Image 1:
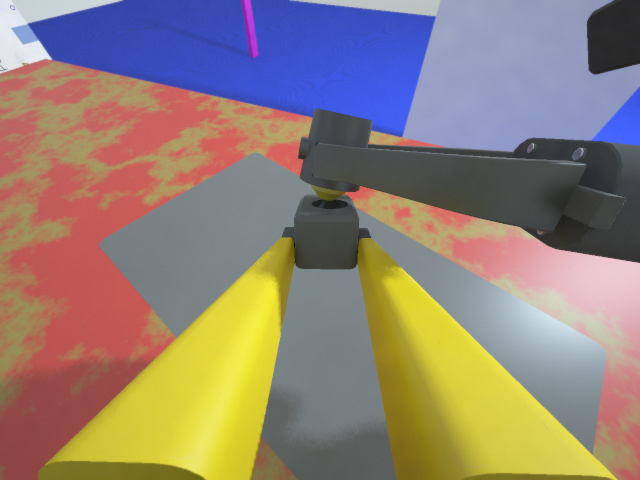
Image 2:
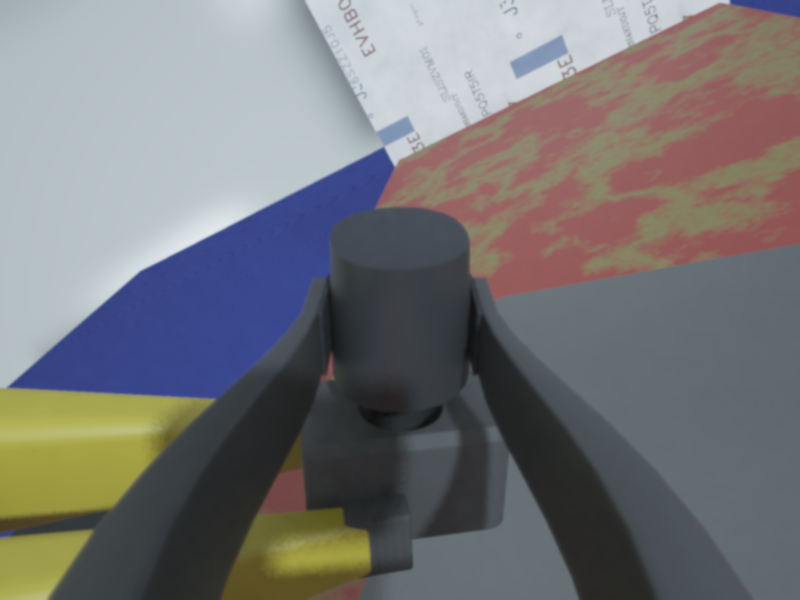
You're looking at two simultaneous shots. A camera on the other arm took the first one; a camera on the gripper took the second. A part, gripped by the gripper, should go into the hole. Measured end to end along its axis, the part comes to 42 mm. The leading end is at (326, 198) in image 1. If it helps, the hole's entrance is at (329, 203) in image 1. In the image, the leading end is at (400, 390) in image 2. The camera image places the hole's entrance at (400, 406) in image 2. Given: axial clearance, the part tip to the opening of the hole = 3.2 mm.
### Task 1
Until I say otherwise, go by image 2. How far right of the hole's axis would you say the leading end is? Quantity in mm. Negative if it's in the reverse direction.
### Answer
-0.1
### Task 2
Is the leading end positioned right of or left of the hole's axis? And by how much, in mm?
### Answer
0.1 mm left
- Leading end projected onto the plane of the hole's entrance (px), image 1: (326, 203)
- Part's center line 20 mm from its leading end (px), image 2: (399, 324)
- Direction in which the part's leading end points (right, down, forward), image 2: [0.01, 0.85, 0.53]
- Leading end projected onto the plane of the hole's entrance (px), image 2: (400, 401)
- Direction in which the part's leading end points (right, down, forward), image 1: [-0.19, 0.89, 0.42]
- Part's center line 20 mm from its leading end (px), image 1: (334, 161)
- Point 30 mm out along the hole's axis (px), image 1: (330, 146)
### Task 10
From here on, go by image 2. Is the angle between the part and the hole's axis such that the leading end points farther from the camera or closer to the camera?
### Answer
Farther
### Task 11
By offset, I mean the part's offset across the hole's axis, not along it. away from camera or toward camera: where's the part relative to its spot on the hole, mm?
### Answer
away from camera, 2.0 mm
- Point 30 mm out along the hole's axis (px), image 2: (400, 291)
